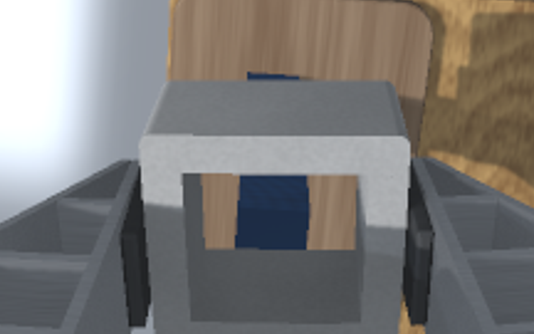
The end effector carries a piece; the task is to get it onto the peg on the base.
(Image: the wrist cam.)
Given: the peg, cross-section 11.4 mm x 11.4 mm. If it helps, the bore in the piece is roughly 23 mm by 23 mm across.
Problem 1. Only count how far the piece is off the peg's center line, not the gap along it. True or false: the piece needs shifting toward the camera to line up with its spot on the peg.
False

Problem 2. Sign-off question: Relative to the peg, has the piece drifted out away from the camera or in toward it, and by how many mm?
In toward the camera, 12.7 mm

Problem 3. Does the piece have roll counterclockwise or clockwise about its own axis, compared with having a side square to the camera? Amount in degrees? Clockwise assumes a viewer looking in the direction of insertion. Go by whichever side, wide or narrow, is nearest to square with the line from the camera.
3° counterclockwise

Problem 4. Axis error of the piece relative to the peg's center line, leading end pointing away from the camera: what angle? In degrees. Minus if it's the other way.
0

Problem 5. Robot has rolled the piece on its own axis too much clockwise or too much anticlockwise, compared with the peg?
anticlockwise

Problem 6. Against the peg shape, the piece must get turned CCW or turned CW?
CW

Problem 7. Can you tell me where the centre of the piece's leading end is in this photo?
(279, 184)

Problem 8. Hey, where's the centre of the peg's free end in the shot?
(271, 240)

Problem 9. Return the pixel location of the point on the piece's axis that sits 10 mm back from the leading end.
(277, 217)

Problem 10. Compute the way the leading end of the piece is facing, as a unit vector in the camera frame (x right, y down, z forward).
[0.04, -0.23, 0.97]

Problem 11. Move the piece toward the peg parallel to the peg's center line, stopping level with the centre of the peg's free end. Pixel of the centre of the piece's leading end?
(279, 170)

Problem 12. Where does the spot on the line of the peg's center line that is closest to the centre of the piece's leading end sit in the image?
(271, 255)

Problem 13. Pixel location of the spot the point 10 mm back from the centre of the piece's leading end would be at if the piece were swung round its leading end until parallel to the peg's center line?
(279, 217)
